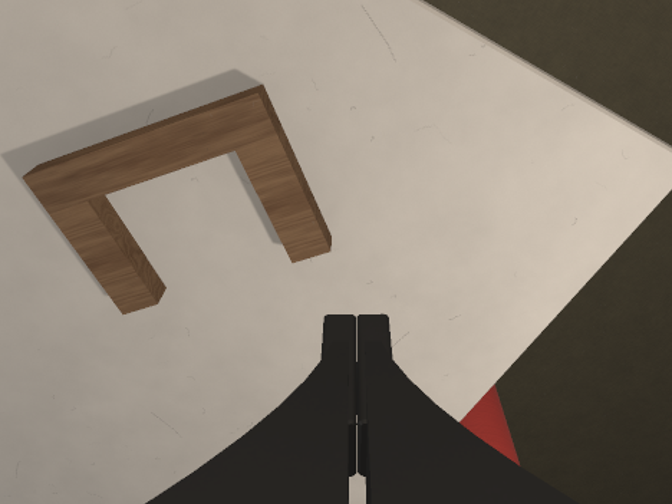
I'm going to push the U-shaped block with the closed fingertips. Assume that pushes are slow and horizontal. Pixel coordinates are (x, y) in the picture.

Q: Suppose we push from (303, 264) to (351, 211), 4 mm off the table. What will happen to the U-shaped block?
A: It slides, and turns counterclockwise by about 15° (seen from above).
